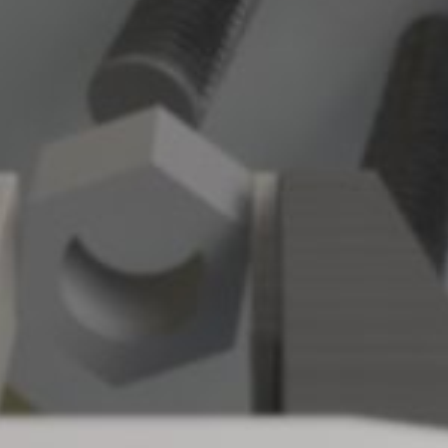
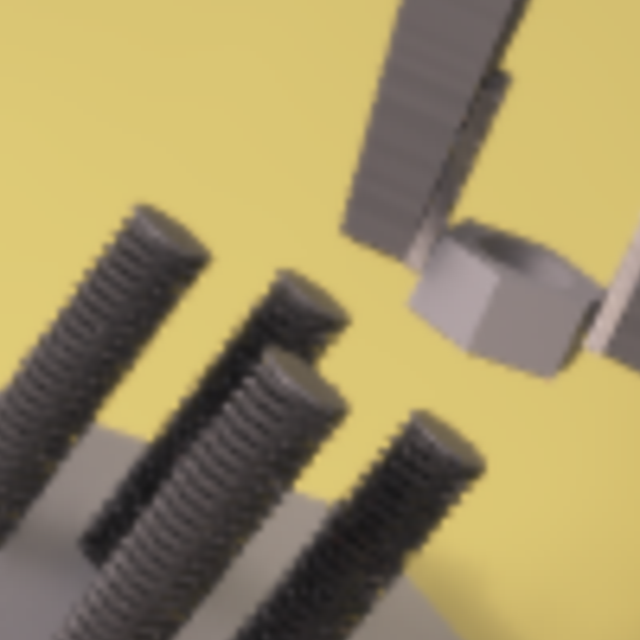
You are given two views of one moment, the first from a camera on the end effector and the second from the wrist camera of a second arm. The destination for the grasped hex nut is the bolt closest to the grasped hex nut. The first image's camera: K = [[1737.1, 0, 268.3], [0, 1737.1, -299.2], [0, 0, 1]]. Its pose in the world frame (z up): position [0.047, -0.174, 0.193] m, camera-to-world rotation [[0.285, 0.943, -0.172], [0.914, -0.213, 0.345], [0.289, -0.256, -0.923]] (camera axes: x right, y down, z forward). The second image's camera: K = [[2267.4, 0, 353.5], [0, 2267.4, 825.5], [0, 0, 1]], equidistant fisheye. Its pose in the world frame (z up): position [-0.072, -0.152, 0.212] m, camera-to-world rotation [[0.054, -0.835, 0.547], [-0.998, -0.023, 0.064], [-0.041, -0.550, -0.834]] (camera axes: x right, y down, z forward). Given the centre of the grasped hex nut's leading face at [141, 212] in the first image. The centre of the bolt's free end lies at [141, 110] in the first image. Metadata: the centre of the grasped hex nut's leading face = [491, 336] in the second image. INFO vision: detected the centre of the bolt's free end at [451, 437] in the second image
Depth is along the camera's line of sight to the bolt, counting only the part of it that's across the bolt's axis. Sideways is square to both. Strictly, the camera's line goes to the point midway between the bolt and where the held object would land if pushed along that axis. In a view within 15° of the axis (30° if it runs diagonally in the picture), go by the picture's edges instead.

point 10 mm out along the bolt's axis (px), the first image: [90, 206]
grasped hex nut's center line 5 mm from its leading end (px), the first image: [135, 259]
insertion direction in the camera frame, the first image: [0.24, -0.36, 0.90]
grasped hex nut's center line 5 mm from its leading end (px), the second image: [516, 280]
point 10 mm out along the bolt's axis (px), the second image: [529, 340]
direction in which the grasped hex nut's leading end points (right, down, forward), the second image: [-0.38, 0.79, 0.49]
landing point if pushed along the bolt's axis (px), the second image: [428, 414]
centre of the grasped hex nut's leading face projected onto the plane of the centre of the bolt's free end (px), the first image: [179, 133]
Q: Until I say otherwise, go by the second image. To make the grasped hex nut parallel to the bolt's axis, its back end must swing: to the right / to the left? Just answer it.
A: right
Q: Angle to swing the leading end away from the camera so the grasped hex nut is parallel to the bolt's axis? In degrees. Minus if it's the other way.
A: -8
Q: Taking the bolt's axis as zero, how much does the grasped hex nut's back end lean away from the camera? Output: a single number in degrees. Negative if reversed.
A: -8
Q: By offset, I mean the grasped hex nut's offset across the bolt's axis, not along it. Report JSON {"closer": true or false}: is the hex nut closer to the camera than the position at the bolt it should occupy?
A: {"closer": false}
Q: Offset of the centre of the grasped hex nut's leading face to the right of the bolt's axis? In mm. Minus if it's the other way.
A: -3
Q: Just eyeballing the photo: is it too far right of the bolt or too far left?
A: It's too far left.
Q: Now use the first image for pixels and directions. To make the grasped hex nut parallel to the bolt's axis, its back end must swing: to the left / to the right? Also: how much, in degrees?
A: 10° left
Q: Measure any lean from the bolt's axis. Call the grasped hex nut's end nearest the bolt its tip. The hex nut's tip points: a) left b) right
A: a
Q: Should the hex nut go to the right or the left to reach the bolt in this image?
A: The left
